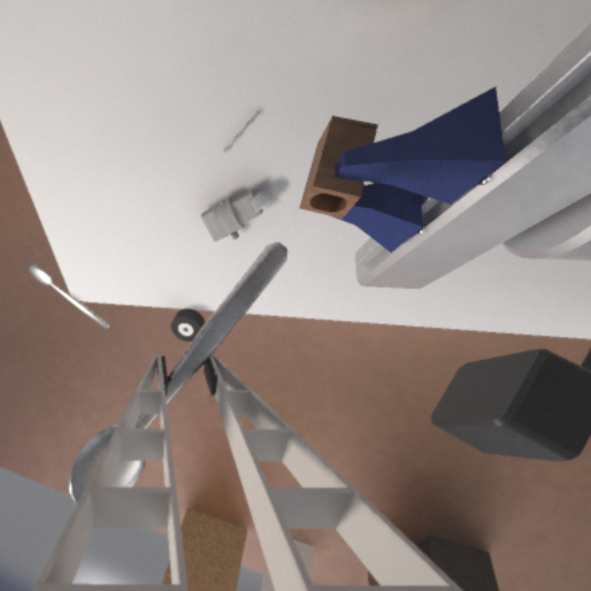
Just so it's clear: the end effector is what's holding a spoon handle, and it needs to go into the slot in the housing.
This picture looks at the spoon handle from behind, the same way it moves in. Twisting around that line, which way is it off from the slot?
Clockwise.
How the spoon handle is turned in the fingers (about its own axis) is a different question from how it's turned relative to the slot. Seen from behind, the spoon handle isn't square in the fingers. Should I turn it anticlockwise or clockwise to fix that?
anticlockwise
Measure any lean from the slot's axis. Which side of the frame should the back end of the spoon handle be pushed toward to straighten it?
Right
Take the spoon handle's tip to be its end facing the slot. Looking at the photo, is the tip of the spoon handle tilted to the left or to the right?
To the right.
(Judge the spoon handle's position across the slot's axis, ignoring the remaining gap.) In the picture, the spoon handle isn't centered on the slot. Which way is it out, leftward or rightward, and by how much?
Leftward, 14.2 mm
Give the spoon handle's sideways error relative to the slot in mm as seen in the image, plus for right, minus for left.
-14.2 mm
